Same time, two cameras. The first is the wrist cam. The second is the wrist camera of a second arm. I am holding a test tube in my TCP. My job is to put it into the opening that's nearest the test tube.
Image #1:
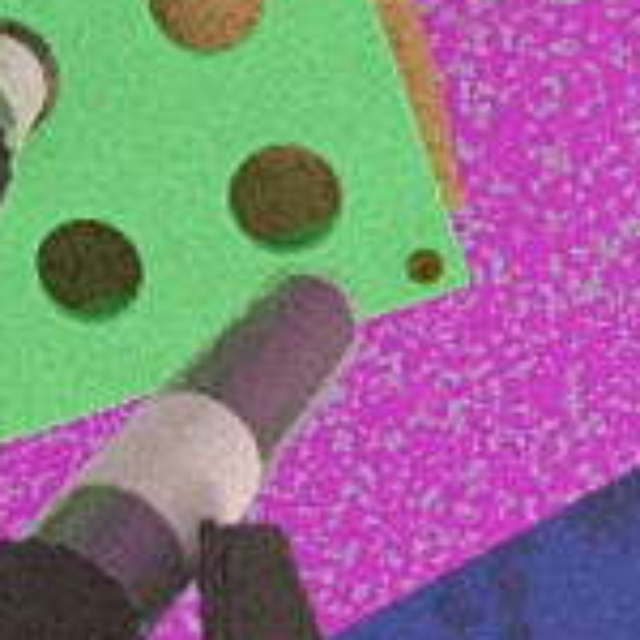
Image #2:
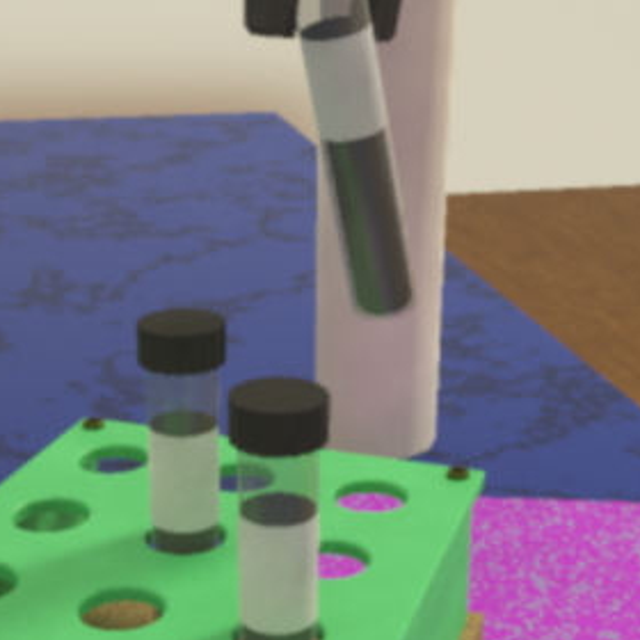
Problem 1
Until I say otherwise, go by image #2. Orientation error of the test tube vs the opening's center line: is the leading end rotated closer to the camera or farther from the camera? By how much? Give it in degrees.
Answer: Farther, 11°

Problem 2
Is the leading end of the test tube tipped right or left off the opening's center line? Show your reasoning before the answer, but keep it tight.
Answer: Leading end at (386,305)
50 mm back along its center line: (348,103)
If it were straight, that would be at (391,88)
The difference has a component of 42.2 px left
At about 4.61 px/mm, that's 42.2 / 4.61 = 9.2 mm
Its back end leans asin(9.2 / 50) = 11° that way, so its leading end points right
Final answer: Right

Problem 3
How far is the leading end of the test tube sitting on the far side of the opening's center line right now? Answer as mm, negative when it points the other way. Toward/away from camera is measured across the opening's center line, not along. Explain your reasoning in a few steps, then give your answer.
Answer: Image #2: leading end at (386,305), opening at (369,494)
Image #1: leading end at (308,317), opening at (283,201)
Let g be the gap along the axis, d the offset away from image #2's camera, and s the offset to the right in image #2
s ≈ 2.7 mm
In image #2 it looks 43.4 mm out along the axis: 0.91 g + 0.43 d = 43.4
In image #1 it looks 4.6 mm across the axis (right is positive): 0.76 d + 0.65 s = 4.6
Solving: g = 45.9 mm, d = 3.7 mm
Final answer: +3.7
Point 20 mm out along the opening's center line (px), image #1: (279,246)
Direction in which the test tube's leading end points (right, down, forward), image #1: [0.38, -0.40, 0.83]
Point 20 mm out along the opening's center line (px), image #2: (371,416)
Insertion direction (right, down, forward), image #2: [-0.01, 0.95, 0.30]
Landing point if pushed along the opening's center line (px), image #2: (381,488)
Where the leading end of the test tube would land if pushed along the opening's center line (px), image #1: (313,201)
